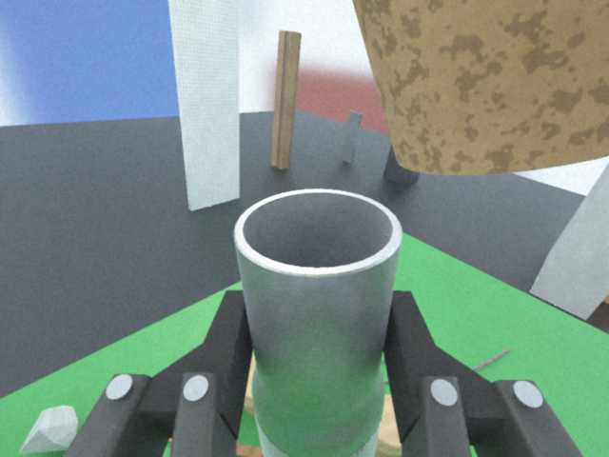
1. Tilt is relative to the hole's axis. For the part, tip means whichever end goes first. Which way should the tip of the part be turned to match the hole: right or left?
Left
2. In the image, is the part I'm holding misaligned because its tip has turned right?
Yes
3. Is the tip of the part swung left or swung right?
It's swung right.
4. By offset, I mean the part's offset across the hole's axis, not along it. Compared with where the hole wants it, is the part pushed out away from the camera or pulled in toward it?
Pulled in
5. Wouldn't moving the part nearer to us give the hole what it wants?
No
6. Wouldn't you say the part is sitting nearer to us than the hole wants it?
Yes
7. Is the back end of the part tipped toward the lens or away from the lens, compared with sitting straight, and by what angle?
Away from the lens, 3.2°
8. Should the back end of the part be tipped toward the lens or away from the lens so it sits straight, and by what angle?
Toward the lens, 3.2°
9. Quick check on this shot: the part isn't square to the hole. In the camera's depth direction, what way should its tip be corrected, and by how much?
Away from the camera, 3.2°
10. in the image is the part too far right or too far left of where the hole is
too far right
